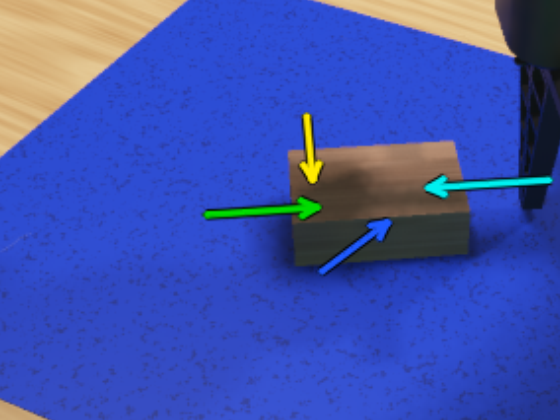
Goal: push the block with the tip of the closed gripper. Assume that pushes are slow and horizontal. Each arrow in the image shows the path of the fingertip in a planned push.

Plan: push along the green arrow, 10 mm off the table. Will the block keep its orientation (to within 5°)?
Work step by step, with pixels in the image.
The push goes from (206, 214) to (317, 207).
In the image, it goes mostly right.
The center of mass is at (376, 201).
The push's line passes through the center of mass.
Pushing right, through the center of mass, slides it with almost no turn.
Answer: Yes.
